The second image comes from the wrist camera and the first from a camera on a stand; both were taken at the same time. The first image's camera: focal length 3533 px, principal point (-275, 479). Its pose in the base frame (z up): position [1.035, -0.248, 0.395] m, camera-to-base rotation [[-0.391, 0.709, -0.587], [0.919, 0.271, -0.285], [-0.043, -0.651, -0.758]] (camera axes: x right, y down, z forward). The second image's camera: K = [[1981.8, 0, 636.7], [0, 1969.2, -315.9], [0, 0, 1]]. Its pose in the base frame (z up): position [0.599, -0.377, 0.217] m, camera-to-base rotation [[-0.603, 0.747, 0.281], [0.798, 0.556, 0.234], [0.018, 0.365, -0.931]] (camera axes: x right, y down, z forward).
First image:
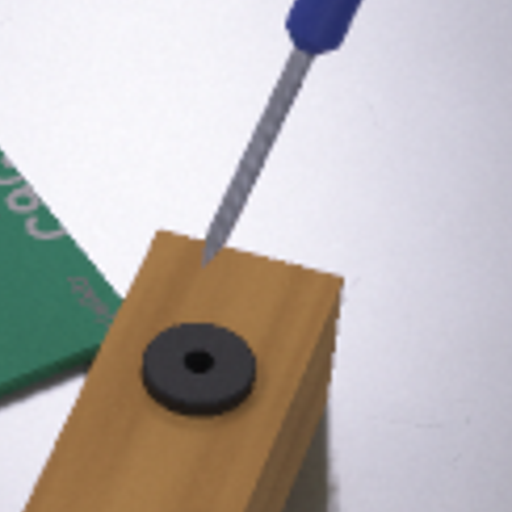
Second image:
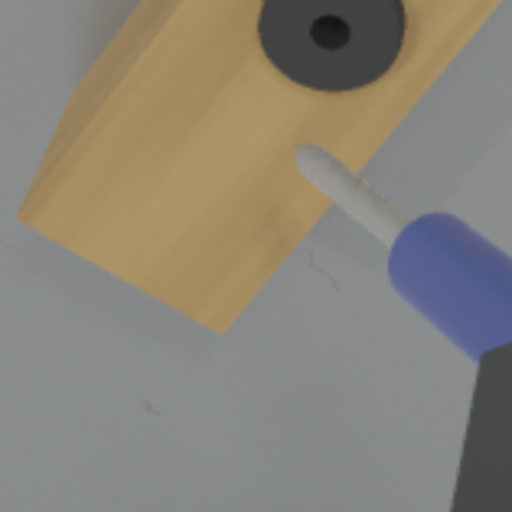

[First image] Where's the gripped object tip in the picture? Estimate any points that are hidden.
(203, 265)

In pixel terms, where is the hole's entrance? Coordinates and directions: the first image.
(199, 361)

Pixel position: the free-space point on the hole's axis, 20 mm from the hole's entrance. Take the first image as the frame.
(207, 261)

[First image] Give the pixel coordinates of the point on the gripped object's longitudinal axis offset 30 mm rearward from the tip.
(296, 68)

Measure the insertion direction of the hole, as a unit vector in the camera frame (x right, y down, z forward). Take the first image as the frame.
[0.04, 0.65, 0.76]

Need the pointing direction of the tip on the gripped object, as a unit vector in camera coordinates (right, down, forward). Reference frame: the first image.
[-0.35, 0.84, 0.42]

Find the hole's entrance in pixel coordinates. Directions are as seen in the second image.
(330, 32)

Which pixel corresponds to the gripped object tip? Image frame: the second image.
(295, 147)

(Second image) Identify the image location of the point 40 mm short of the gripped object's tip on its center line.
(456, 278)

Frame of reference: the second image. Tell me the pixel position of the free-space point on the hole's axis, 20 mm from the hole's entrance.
(305, 138)

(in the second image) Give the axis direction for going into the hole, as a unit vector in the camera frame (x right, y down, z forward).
[-0.02, -0.37, 0.93]

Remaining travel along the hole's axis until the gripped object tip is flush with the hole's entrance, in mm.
20.3 mm

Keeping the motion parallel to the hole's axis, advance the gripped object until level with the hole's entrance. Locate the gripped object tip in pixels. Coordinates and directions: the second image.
(322, 39)

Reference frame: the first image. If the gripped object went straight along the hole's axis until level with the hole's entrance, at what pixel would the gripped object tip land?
(194, 367)

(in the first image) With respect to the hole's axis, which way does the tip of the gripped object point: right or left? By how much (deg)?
Left, 19°

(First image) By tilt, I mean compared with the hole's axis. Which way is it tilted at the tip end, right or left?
left

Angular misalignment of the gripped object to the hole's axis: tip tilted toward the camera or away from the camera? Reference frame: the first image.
Toward

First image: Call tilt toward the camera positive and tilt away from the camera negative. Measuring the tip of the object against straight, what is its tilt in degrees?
+26°

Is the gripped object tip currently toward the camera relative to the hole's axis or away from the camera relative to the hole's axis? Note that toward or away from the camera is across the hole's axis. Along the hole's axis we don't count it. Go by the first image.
Toward
